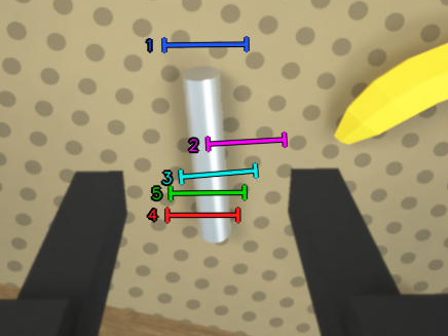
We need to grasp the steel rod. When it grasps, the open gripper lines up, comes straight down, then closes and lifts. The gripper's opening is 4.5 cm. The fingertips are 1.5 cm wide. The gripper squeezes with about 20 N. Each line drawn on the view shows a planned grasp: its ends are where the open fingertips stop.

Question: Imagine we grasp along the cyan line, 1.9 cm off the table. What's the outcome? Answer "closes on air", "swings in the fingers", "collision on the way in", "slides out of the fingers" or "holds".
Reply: slides out of the fingers
